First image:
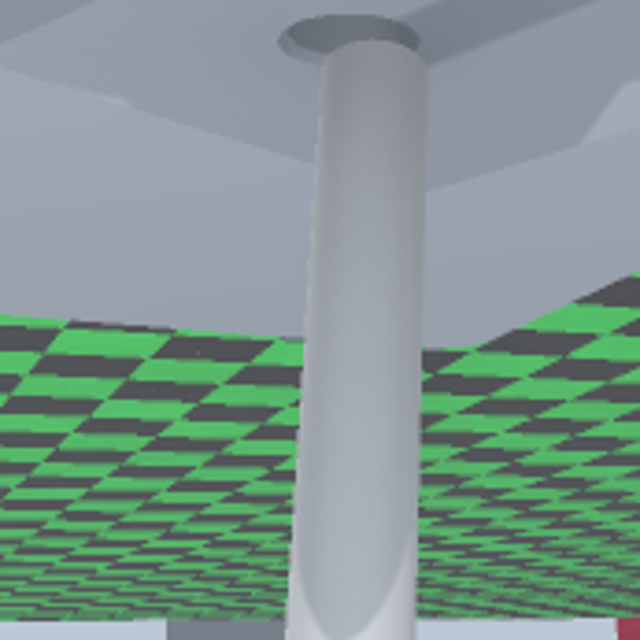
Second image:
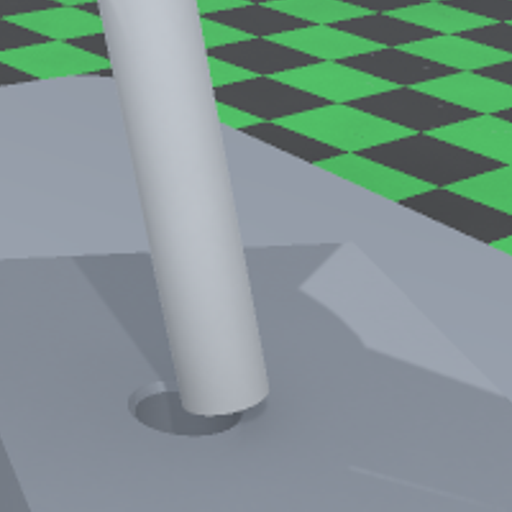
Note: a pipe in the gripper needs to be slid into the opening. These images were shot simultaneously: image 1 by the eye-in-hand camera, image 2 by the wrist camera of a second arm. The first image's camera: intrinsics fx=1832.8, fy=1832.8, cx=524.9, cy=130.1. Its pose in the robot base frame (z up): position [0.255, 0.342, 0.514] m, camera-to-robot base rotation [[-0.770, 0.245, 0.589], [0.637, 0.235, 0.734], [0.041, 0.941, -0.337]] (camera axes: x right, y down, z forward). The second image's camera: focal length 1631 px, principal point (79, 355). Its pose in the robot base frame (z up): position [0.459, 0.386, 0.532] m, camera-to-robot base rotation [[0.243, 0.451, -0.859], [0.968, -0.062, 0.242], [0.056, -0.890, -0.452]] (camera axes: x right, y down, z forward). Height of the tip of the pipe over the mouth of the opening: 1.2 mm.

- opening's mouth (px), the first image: (348, 41)
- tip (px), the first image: (375, 72)
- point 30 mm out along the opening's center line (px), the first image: (352, 460)
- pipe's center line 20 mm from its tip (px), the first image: (364, 309)
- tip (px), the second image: (225, 396)
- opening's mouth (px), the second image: (184, 407)
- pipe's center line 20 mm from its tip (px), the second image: (182, 178)
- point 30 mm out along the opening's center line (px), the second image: (216, 76)
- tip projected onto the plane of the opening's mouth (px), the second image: (224, 408)
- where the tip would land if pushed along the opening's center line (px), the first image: (374, 57)
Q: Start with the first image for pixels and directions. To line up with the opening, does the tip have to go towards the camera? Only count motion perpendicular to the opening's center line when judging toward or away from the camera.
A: yes
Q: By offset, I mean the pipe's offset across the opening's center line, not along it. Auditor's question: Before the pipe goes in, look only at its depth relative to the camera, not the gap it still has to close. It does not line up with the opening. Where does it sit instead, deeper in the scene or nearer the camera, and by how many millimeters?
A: Deeper in the scene, 2.9 mm
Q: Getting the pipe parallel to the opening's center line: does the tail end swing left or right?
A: right
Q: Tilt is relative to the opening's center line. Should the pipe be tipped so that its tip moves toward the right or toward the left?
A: Its tip should move toward the left.
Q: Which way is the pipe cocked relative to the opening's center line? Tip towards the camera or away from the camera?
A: away
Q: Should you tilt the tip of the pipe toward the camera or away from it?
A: toward
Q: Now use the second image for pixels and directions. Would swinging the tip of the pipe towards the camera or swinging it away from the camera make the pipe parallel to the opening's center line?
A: away
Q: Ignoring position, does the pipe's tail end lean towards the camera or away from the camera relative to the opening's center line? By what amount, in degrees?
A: 4 degrees away
